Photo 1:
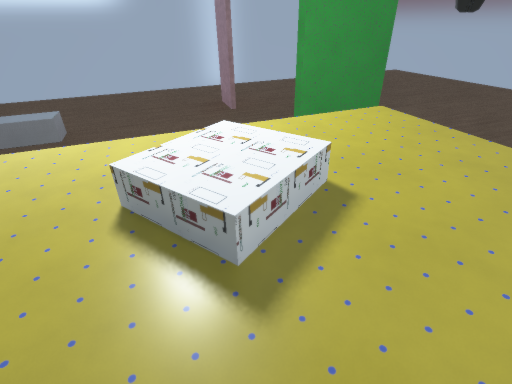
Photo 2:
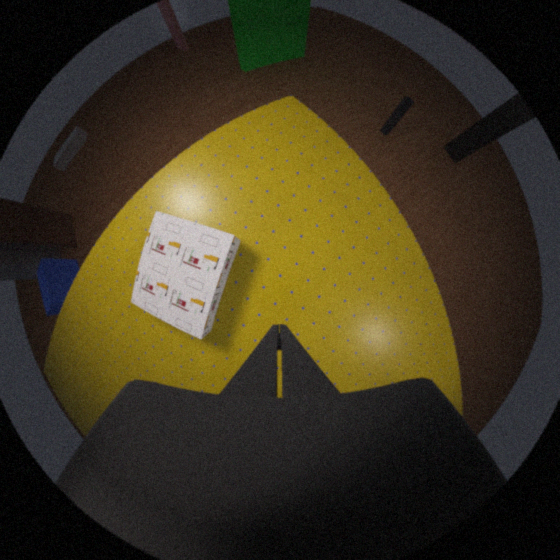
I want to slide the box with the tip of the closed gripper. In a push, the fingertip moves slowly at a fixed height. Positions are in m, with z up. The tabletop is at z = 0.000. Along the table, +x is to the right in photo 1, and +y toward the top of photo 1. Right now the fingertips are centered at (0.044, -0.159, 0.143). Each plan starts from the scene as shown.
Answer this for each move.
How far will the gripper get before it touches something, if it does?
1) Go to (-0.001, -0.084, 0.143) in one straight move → All the way
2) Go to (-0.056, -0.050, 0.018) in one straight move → About 0.159 m
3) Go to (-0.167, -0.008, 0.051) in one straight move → All the way
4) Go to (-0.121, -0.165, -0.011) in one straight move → About 0.150 m
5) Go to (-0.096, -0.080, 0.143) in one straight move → All the way
